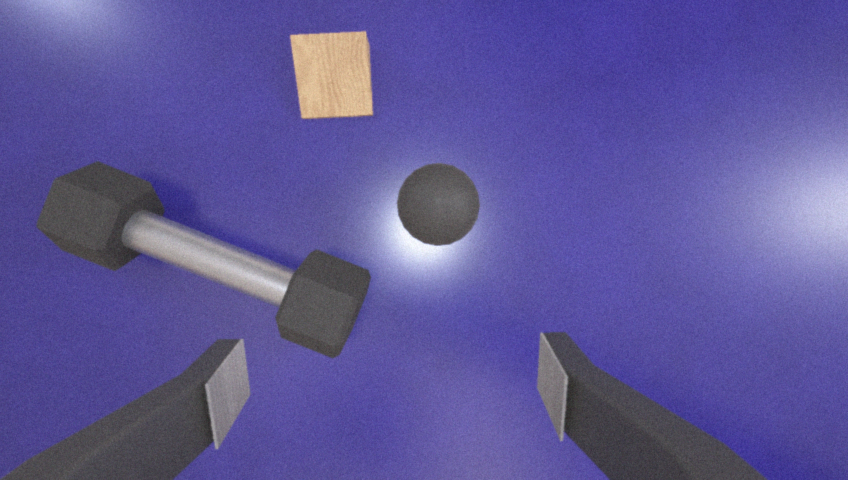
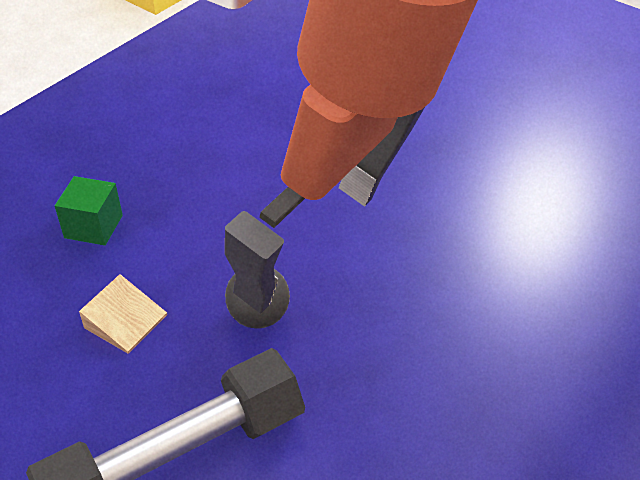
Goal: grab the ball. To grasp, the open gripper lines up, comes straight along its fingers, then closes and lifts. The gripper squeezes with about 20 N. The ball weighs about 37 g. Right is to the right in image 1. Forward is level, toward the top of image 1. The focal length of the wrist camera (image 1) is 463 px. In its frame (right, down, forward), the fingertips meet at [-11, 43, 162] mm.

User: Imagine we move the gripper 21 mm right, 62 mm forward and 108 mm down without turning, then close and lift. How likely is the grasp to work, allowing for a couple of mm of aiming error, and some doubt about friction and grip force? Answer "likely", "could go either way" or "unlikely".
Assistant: likely
